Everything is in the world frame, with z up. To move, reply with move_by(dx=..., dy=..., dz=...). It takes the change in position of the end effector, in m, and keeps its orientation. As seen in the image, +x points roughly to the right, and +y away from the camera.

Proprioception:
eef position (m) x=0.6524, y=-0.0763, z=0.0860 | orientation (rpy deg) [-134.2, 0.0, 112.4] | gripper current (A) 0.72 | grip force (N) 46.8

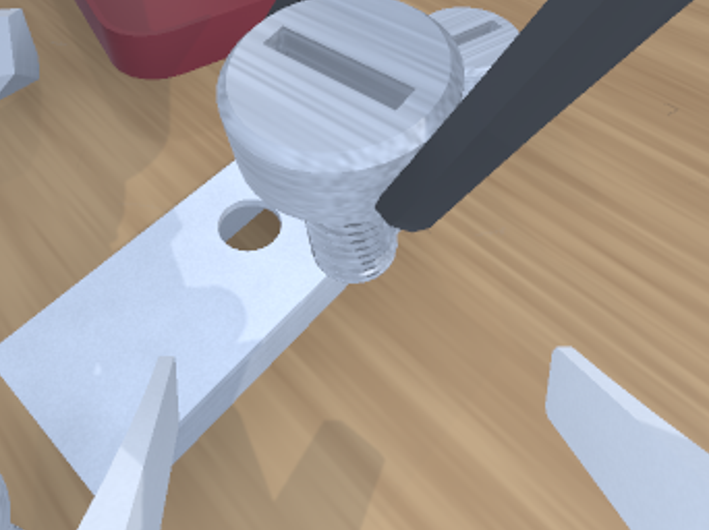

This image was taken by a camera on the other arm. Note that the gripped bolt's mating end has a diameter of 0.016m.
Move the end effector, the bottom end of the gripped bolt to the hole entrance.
move_by(dx=-0.0196, dy=0.0296, dz=-0.0296)
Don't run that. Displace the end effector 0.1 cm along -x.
move_by(dx=-0.0010, dy=0.0000, dz=0.0000)
